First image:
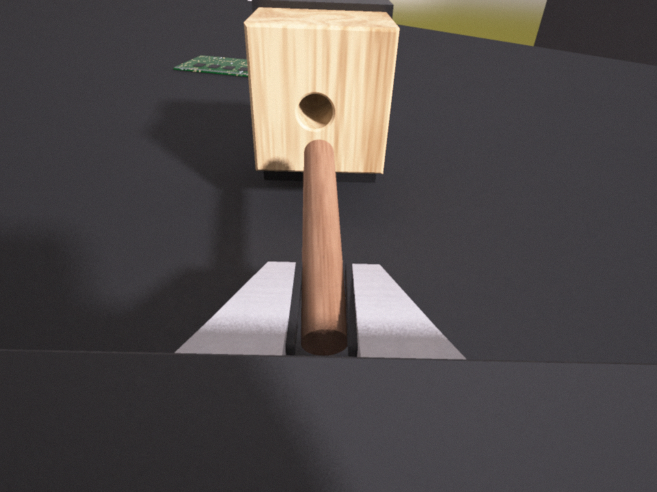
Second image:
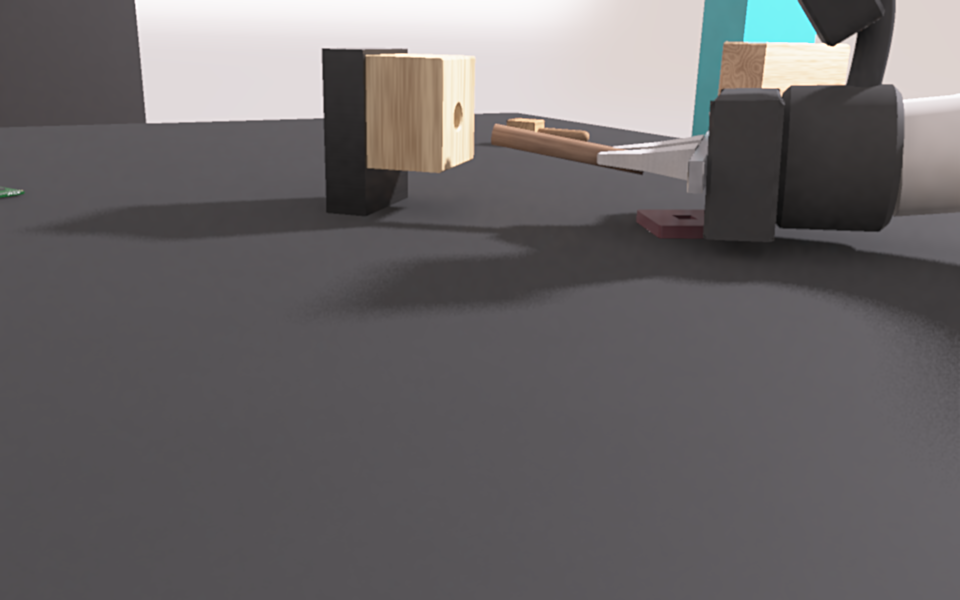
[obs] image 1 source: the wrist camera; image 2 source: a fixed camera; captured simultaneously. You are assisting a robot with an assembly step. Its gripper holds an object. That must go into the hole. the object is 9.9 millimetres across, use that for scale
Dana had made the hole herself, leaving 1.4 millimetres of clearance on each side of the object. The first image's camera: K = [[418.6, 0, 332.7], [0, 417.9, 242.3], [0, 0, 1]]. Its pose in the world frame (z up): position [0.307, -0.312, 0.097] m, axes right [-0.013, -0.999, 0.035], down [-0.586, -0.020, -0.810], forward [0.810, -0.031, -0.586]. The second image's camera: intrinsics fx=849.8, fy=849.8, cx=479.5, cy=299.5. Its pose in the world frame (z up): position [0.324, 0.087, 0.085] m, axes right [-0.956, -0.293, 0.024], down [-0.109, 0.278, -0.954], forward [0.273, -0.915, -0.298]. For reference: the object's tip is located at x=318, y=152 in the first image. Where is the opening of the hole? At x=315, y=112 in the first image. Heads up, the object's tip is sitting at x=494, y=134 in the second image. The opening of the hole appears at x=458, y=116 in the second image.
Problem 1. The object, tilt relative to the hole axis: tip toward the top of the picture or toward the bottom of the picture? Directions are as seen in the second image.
Up
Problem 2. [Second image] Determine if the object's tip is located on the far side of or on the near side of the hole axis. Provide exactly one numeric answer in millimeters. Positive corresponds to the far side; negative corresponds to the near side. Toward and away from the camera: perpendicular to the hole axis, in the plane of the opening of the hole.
2.5
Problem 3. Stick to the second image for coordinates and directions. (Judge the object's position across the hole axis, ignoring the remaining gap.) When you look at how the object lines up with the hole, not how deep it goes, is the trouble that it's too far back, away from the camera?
Yes
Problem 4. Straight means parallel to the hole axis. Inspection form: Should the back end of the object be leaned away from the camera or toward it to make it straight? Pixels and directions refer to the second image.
The back end should be leaned 3° toward the camera.
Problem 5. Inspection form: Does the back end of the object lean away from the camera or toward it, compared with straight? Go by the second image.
The back end leans 3° away from the camera.
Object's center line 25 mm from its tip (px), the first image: x=320, y=199
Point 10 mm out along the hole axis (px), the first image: x=314, y=122
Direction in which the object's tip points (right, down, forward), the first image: [-0.04, -0.69, 0.72]
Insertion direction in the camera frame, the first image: [-0.01, -0.59, 0.81]
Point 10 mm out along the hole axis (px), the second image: x=477, y=117
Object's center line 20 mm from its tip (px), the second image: x=534, y=142
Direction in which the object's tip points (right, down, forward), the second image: [-0.95, -0.23, 0.20]
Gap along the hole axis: 17.7 mm
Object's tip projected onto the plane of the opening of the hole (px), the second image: x=459, y=132
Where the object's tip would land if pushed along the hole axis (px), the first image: x=319, y=132
